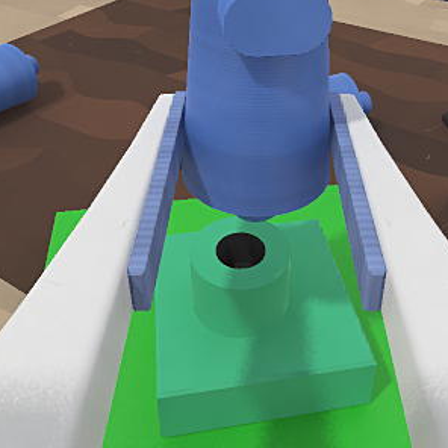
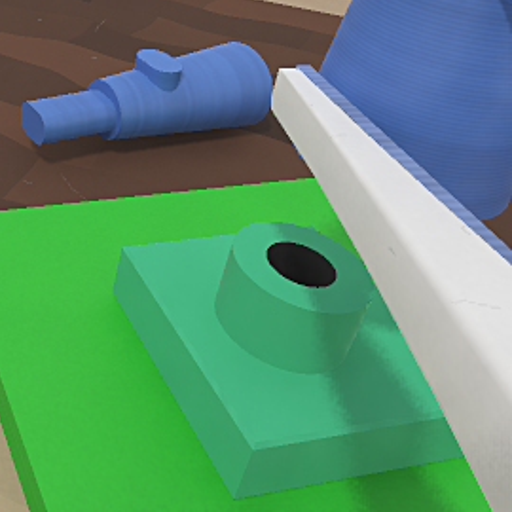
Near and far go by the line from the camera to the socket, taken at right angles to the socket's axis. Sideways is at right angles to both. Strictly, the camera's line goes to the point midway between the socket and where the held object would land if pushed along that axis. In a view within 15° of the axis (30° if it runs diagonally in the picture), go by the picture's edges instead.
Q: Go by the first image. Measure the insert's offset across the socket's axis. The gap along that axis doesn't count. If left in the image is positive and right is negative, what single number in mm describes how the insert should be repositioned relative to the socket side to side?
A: +2 mm
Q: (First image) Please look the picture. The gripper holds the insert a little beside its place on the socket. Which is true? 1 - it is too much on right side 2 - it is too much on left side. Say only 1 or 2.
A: 1
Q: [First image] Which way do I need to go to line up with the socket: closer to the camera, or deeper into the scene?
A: Deeper into the scene.
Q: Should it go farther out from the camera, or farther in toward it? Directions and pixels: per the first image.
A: Farther out from the camera, 6 mm.
